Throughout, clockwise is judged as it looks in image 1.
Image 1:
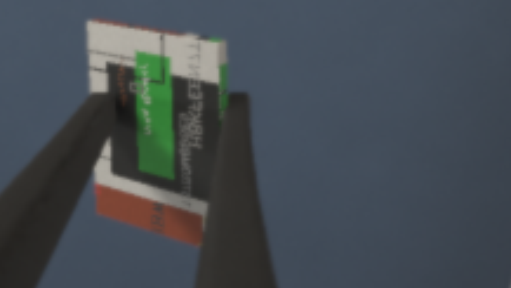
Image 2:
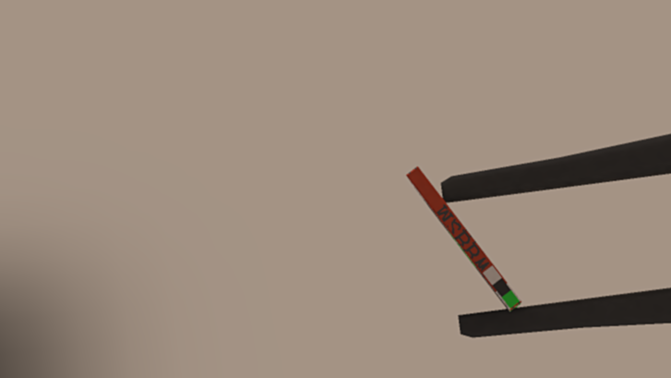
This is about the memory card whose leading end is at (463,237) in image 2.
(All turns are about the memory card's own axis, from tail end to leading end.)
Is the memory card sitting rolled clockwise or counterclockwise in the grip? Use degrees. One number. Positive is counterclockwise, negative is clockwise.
-30.0
